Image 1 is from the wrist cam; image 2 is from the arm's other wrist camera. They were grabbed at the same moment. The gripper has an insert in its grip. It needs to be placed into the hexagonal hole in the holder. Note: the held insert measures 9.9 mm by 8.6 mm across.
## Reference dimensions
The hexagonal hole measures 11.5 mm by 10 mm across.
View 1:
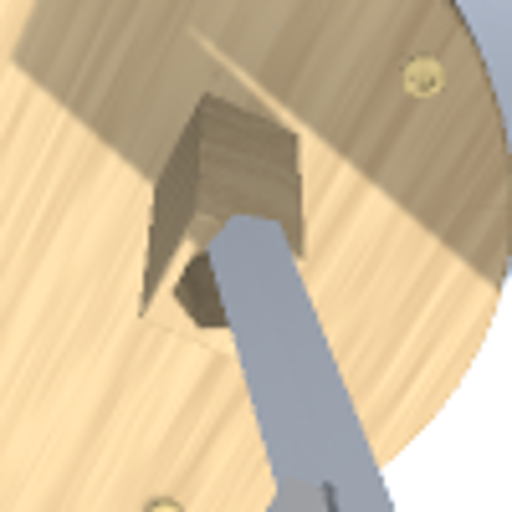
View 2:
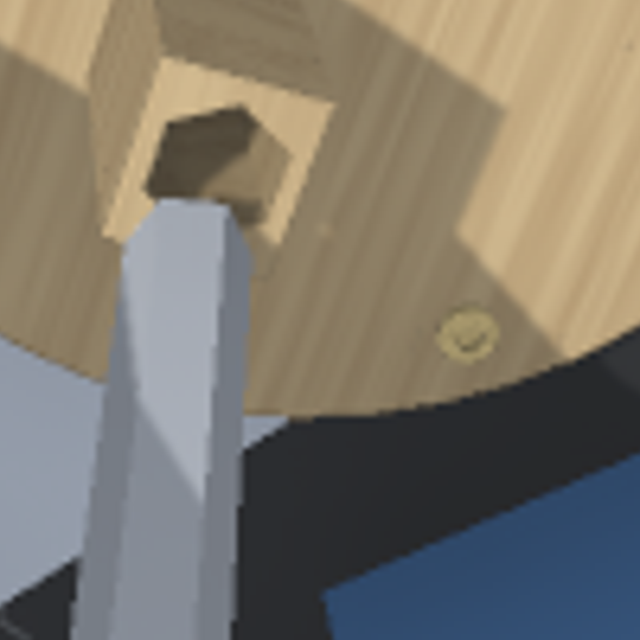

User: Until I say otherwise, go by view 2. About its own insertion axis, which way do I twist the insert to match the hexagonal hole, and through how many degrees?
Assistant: Counterclockwise, through 17 degrees.
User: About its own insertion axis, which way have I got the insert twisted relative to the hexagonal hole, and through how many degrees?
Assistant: Clockwise, through 17 degrees.
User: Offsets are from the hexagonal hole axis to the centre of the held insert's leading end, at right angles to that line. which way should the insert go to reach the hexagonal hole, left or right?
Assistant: right
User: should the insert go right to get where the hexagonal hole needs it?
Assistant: yes
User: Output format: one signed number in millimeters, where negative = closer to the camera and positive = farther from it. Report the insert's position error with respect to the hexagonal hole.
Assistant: 5.3
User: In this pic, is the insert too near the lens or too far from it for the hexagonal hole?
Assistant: Too far
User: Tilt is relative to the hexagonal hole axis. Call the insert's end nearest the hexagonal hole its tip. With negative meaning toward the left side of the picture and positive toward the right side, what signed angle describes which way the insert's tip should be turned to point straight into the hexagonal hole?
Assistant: -8°
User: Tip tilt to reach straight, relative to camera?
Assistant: 5° away from the camera.
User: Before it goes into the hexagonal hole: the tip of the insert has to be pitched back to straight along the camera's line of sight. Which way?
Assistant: Away from the lens
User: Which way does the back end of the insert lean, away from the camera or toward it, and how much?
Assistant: Away from the camera, 5 degrees.
